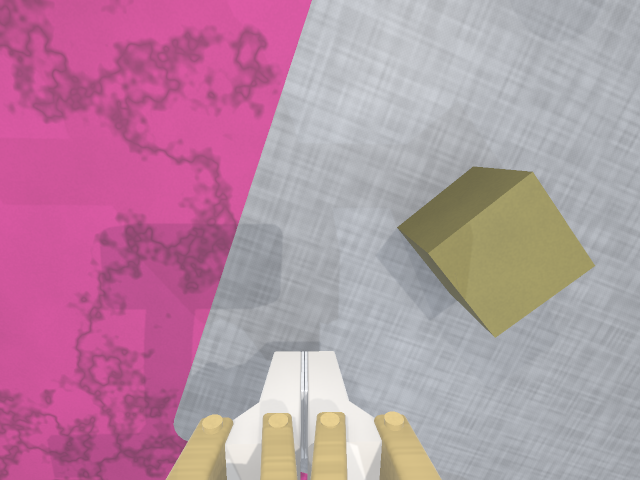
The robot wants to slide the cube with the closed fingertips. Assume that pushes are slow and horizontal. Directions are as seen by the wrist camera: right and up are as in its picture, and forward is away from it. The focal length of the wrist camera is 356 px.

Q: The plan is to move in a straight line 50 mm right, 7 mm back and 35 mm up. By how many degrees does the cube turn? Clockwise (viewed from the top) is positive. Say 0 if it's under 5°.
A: -17

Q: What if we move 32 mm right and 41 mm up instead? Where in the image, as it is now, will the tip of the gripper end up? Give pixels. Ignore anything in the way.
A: (399, 258)

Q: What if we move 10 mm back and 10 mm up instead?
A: (303, 362)

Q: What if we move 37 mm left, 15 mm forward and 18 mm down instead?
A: (207, 413)

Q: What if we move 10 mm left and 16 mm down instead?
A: (275, 429)
